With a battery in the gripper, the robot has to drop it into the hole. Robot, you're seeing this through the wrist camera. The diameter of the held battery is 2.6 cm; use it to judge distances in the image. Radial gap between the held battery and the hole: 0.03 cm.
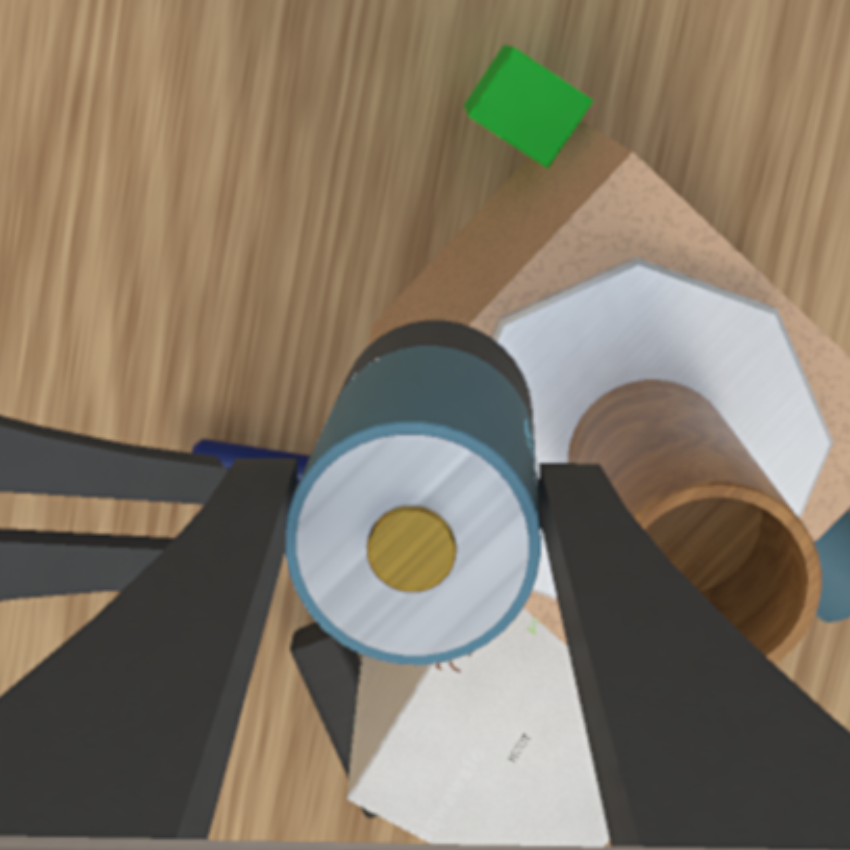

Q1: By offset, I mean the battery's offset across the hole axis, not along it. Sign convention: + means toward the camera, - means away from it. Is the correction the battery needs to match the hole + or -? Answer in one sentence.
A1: The correction is -.
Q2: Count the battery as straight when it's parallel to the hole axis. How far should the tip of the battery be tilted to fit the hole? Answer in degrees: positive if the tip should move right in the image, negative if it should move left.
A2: -3°
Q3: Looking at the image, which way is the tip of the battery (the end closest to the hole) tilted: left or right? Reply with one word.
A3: right
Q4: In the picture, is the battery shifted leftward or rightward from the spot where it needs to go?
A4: It's shifted leftward.
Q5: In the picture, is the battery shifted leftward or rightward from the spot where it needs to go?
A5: It's shifted leftward.
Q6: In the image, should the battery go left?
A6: No
